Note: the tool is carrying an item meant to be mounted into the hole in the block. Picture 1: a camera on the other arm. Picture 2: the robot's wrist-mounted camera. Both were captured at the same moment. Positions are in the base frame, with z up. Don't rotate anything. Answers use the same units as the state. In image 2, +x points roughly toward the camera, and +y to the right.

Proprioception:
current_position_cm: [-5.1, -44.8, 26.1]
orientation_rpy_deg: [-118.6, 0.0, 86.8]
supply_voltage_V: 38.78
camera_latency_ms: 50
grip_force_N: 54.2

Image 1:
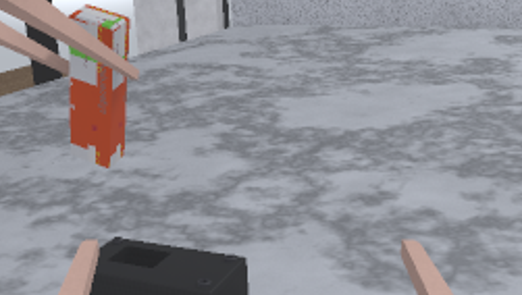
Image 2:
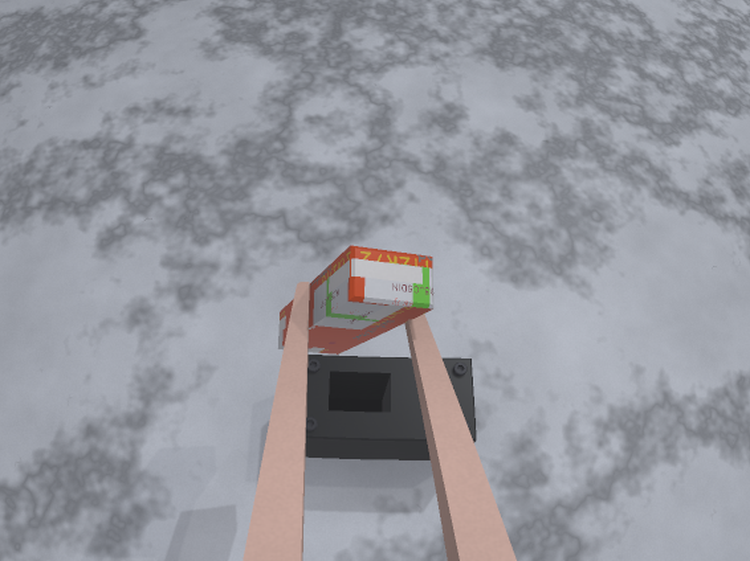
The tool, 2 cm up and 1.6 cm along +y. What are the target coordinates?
[-5.1, -43.2, 28.1]
